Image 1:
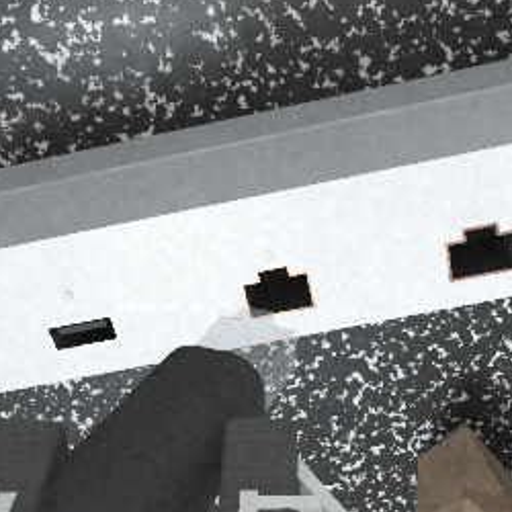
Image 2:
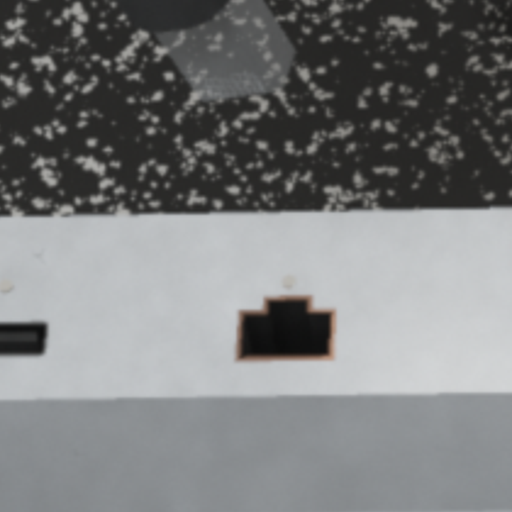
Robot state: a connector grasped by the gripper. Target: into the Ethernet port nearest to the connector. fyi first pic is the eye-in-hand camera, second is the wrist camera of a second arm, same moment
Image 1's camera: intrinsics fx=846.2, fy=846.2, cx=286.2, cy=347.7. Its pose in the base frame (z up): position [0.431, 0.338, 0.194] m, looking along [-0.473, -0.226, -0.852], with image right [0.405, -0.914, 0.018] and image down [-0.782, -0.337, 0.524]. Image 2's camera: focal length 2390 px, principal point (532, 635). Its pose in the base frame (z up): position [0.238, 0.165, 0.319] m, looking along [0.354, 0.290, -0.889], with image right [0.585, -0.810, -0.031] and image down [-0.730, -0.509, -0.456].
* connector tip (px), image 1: (259, 341)
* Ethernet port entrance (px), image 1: (278, 295)
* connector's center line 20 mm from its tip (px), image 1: (199, 413)
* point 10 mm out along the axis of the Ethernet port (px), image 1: (279, 321)
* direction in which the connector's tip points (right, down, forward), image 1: [0.35, -0.46, 0.82]
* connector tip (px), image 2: (249, 77)
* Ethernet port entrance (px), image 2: (286, 334)
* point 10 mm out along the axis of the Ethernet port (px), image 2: (276, 291)
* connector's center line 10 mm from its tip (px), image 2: (210, 19)
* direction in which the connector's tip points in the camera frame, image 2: [0.38, 0.52, 0.77]
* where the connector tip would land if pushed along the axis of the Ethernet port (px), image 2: (286, 258)
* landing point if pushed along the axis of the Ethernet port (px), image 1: (261, 236)
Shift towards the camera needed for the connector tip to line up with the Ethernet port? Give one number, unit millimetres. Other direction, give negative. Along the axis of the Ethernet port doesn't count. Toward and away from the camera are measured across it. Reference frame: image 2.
12.5
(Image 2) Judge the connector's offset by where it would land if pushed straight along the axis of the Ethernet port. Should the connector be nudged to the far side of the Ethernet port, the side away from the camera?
No
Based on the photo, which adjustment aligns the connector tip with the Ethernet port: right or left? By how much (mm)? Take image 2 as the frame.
2.2 mm left
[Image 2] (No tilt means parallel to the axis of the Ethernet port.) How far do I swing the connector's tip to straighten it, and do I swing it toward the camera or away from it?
11°, away from the camera
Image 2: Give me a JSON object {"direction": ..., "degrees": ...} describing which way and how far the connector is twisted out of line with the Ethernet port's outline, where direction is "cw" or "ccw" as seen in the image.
{"direction": "cw", "degrees": 12}
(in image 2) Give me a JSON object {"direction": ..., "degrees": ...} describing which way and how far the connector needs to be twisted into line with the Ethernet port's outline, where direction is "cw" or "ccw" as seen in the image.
{"direction": "ccw", "degrees": 12}
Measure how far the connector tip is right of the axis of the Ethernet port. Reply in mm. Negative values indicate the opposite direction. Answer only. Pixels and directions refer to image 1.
-3.2
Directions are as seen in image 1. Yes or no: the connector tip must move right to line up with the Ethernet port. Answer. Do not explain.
yes
